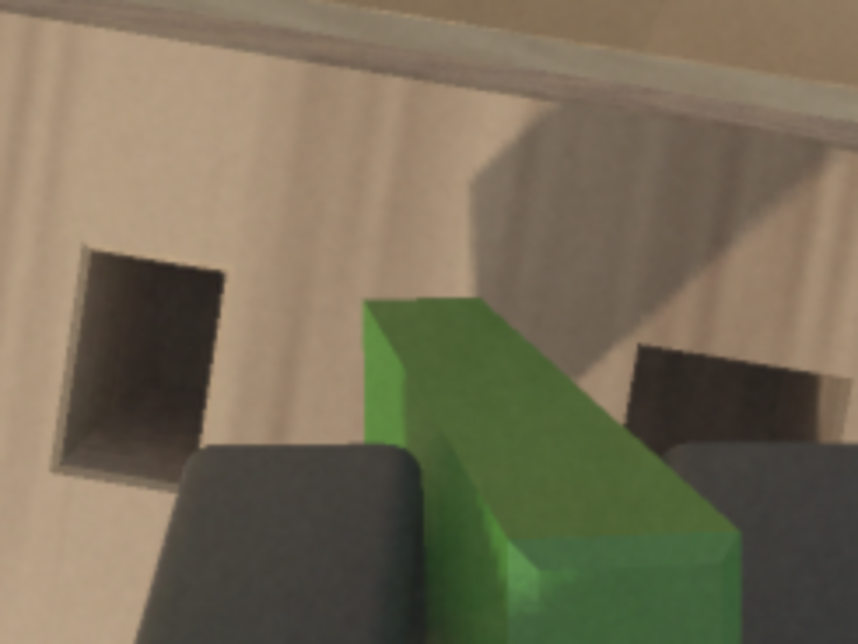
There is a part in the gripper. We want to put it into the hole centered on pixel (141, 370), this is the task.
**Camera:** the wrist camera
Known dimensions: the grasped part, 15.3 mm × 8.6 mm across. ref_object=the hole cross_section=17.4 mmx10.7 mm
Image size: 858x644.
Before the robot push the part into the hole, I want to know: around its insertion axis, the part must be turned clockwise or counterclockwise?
Clockwise
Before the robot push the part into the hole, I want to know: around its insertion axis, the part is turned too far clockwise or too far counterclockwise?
Too far counterclockwise
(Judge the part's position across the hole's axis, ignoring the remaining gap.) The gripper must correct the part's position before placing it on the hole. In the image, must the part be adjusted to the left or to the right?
To the left
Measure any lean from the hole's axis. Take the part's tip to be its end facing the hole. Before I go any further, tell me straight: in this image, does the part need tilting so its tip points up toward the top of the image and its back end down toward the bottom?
Yes
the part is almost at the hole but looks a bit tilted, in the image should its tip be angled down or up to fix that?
its tip should be angled up.
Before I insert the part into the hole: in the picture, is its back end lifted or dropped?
Lifted
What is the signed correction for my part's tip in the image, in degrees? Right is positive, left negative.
8.4°
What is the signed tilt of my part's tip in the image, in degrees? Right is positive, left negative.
-8.4°
